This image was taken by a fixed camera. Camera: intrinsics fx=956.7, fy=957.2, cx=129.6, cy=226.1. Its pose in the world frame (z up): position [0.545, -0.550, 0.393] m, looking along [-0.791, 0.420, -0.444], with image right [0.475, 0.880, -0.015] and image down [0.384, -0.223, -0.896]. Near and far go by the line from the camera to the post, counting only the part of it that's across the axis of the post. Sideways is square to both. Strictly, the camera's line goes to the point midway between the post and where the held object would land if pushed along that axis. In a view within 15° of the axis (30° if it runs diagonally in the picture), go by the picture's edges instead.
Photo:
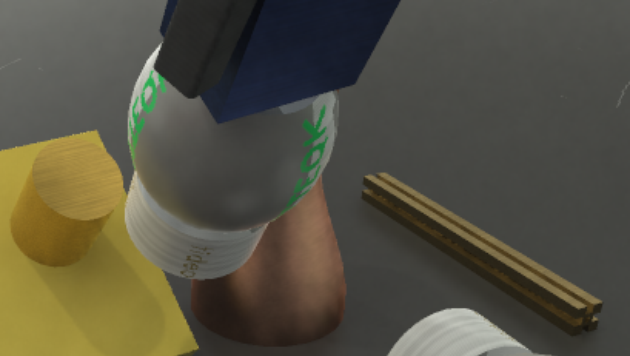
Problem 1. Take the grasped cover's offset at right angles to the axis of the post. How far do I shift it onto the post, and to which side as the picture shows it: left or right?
30.4 mm to the left
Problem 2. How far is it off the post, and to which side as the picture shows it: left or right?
30.4 mm to the right
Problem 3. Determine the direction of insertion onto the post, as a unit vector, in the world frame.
[-0.63, -0.02, -0.78]
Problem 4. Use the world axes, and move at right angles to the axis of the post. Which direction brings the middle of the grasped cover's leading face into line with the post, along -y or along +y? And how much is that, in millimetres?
-y, 21.8 mm
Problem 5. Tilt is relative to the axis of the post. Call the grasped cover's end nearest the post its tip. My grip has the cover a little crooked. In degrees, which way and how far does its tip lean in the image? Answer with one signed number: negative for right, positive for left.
-9°
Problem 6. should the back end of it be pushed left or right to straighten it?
right
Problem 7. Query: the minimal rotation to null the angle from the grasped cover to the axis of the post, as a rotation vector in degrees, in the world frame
[-5, 7, 4]
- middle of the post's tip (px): (78, 178)
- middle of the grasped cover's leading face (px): (192, 220)
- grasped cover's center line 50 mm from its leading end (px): (243, 93)
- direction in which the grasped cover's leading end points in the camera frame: [-0.16, 0.53, 0.83]
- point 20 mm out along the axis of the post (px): (100, 137)
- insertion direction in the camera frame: [-0.31, 0.46, 0.84]
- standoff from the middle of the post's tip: 6.7 mm
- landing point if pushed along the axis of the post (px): (182, 231)
